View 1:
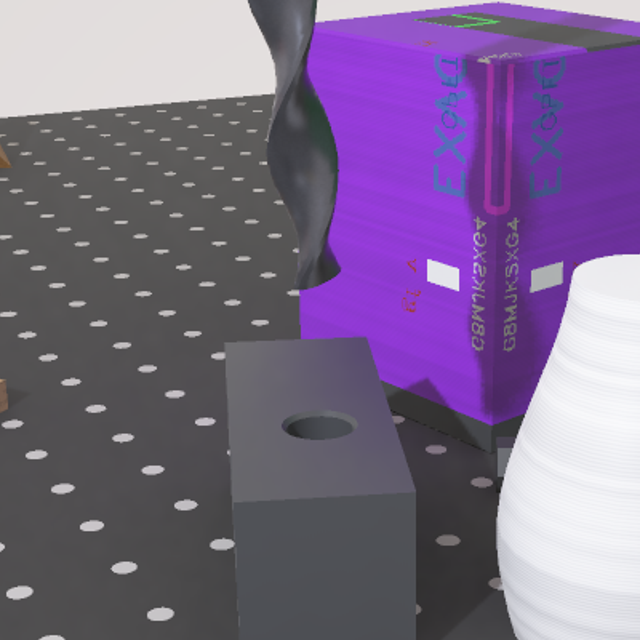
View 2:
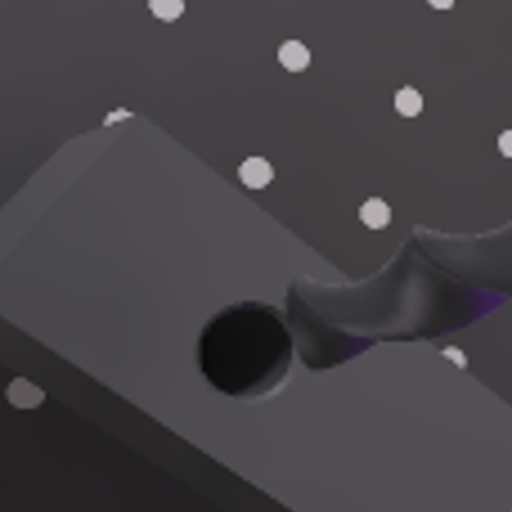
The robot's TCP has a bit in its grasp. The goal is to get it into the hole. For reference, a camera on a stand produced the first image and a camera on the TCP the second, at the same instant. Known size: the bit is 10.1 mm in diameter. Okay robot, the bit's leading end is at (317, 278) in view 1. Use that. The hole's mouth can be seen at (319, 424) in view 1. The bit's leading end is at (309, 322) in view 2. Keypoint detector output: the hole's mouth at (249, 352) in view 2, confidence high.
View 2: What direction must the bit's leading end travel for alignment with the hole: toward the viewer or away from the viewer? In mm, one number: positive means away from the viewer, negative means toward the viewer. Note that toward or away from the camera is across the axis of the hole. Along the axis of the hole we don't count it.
3.3
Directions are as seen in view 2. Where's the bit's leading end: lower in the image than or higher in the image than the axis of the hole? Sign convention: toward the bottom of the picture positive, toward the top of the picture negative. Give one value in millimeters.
-2.9
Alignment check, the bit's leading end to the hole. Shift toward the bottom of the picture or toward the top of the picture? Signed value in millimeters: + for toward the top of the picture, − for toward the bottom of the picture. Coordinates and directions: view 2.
-2.9
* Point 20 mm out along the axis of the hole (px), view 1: (317, 303)
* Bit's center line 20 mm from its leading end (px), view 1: (301, 146)
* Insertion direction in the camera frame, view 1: [-0.01, 0.93, 0.37]
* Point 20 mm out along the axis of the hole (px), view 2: (321, 350)
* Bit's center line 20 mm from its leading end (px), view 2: (400, 291)
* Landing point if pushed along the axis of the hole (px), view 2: (218, 328)
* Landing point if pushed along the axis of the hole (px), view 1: (321, 435)
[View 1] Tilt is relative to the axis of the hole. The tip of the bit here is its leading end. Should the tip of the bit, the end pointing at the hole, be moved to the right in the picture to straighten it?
No
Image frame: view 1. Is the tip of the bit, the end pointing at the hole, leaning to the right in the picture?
Yes
